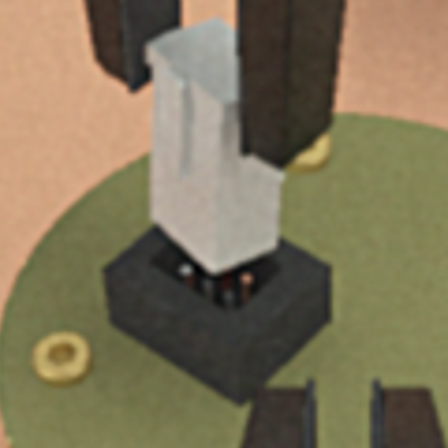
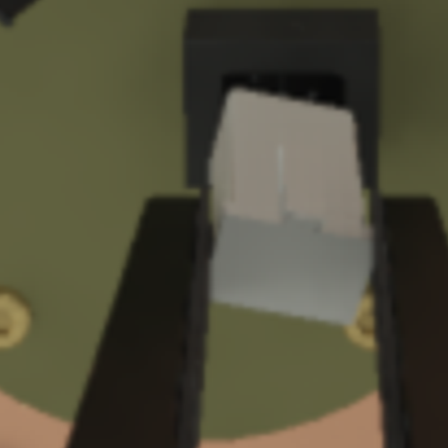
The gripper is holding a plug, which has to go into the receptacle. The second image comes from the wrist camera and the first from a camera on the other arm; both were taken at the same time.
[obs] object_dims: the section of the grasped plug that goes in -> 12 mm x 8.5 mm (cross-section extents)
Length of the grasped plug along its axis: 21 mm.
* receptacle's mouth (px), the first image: (215, 264)
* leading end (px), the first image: (213, 231)
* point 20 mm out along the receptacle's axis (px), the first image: (204, 127)
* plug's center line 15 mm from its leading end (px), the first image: (217, 112)
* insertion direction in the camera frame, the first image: [0.00, 0.68, 0.73]
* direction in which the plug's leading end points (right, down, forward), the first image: [-0.07, 0.79, 0.61]
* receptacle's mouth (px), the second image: (281, 116)
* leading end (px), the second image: (281, 136)
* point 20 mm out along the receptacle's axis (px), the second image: (280, 202)
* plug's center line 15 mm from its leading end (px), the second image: (287, 228)
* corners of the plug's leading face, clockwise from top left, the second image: (230, 86), (354, 110), (331, 185), (210, 162)
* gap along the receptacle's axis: 5 mm
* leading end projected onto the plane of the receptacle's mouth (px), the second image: (282, 116)
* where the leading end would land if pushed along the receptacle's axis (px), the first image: (215, 264)
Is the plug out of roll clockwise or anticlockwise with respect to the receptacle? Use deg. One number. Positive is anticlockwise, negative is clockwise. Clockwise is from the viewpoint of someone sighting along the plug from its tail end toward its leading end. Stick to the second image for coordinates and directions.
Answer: -14
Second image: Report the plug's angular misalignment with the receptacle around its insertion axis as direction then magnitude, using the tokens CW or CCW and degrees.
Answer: CW 14
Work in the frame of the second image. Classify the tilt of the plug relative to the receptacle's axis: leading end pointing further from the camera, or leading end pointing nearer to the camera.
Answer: nearer
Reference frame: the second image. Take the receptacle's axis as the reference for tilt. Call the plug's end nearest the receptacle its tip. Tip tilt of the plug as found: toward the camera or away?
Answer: As found, the tip is tilted 10° toward the camera.
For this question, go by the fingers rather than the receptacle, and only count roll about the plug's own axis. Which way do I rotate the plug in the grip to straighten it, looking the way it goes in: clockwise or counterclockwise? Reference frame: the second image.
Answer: counterclockwise
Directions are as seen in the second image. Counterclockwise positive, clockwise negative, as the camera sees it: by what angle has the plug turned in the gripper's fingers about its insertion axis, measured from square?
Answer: -14°
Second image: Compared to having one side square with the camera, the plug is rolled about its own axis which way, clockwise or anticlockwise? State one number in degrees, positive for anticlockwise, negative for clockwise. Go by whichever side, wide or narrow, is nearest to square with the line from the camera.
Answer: -17
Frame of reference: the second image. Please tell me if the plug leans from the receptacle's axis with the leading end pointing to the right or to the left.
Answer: left
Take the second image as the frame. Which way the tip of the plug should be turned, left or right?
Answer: It should be turned to the right.
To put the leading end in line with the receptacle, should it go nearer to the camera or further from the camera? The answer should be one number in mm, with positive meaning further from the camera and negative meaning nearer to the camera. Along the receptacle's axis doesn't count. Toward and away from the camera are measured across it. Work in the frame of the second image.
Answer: 0
